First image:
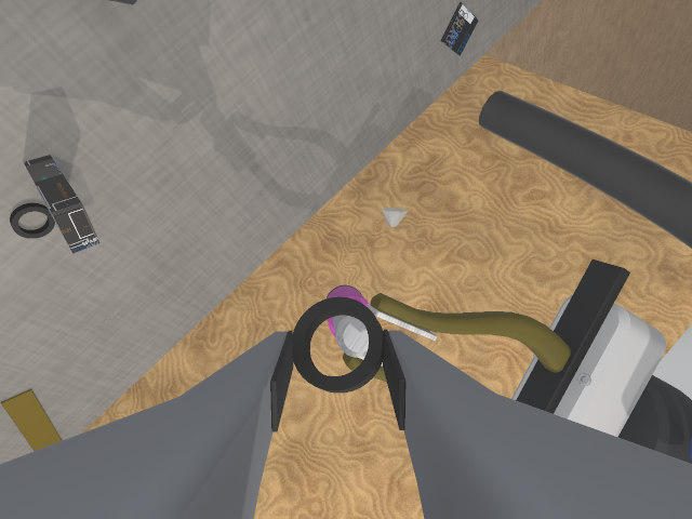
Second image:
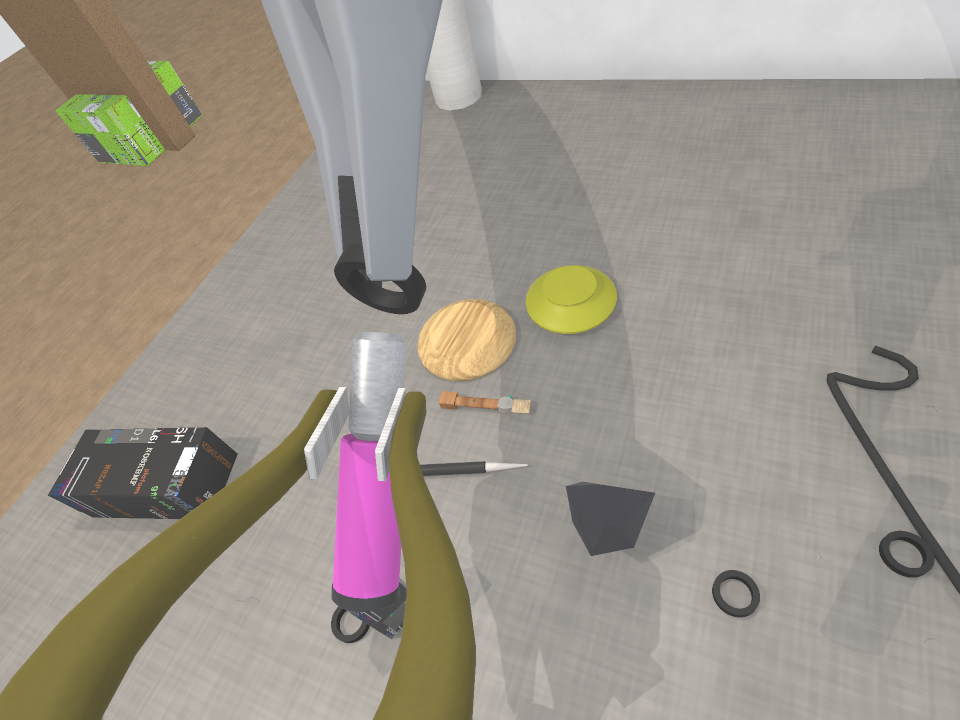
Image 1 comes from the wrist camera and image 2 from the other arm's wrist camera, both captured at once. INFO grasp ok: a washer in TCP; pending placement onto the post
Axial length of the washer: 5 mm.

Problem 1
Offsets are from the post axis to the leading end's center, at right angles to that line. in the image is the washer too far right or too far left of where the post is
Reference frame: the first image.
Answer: too far left

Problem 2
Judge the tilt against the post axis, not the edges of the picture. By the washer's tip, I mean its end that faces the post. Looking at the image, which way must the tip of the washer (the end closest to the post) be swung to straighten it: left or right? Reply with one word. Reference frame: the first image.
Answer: left

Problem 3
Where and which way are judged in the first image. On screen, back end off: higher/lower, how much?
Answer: Higher, 24°
